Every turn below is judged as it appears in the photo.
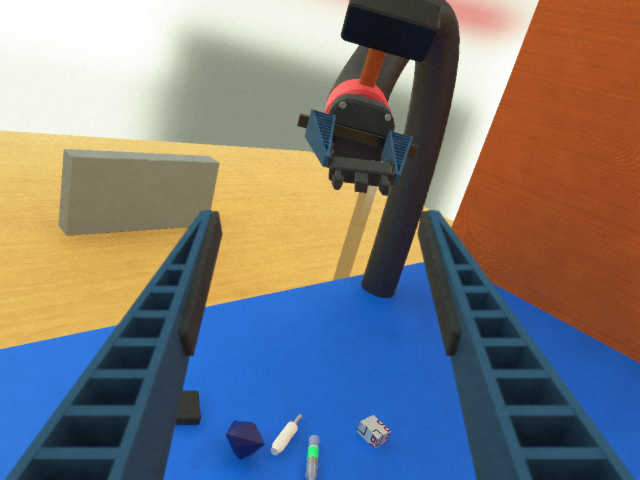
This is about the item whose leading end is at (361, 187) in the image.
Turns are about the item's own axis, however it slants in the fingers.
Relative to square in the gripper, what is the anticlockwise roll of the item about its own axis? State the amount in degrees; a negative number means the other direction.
8
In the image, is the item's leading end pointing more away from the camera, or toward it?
Toward
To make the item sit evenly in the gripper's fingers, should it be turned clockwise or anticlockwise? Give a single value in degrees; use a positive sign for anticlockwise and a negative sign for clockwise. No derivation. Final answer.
-8
